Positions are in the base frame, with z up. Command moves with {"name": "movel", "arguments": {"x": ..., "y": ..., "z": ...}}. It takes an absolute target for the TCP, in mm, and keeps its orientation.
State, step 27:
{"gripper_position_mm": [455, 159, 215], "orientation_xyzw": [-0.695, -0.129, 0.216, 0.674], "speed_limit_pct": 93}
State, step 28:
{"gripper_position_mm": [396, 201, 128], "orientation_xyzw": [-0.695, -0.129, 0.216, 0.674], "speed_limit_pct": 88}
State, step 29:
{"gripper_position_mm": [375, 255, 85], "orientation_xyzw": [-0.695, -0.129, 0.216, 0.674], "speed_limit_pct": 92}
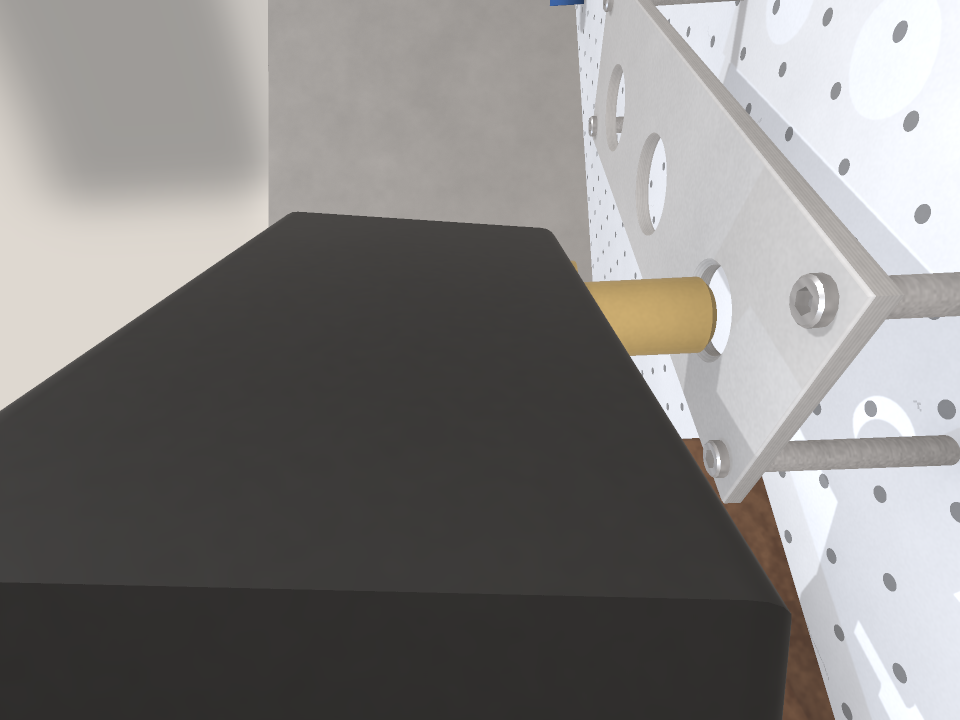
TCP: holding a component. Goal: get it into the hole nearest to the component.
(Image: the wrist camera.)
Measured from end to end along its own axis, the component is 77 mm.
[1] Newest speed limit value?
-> 92%
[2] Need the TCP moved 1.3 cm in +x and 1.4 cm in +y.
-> {"name": "movel", "arguments": {"x": 388, "y": 269, "z": 85}}
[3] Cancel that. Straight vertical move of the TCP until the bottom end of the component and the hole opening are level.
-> {"name": "movel", "arguments": {"x": 375, "y": 255, "z": 84}}
